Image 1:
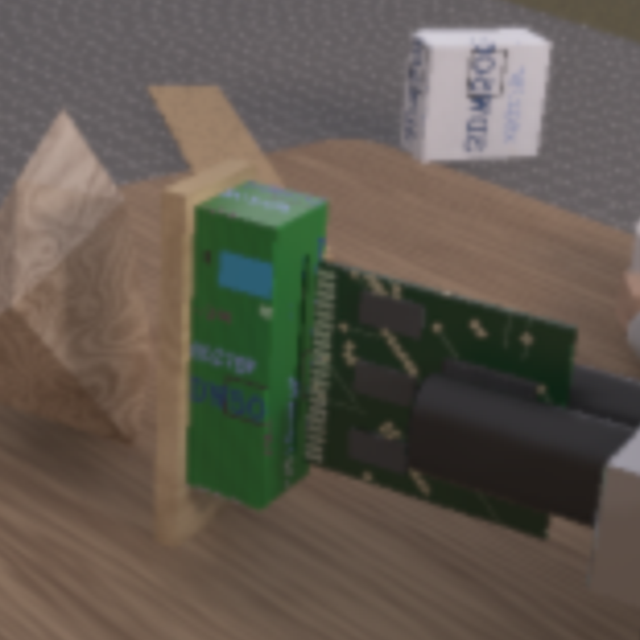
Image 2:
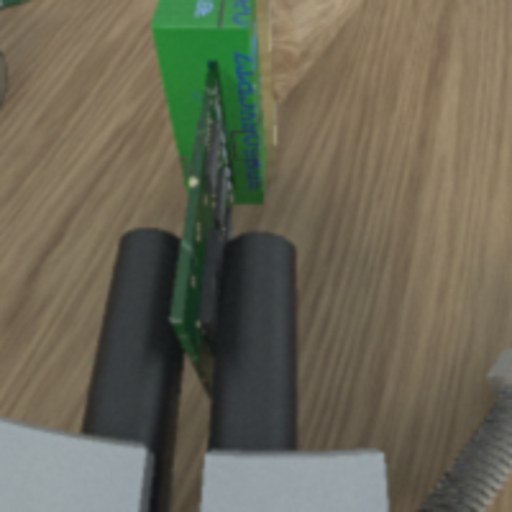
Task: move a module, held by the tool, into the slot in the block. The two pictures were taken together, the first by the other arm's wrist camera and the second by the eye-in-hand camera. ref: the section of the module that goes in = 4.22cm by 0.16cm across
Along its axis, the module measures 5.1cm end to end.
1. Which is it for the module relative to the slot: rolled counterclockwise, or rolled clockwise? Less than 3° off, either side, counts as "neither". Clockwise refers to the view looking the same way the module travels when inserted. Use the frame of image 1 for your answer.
neither
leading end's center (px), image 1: [312, 363]
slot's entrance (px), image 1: [299, 359]
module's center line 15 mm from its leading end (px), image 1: [382, 384]
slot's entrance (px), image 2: [222, 133]
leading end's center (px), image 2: [221, 142]
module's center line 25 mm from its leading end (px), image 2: [210, 241]
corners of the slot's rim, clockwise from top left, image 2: [206, 60], [217, 60], [235, 189], [226, 189]
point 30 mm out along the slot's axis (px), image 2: [209, 251]
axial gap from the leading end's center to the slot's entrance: 2.8 mm
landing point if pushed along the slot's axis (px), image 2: [222, 133]
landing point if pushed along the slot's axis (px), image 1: [299, 359]
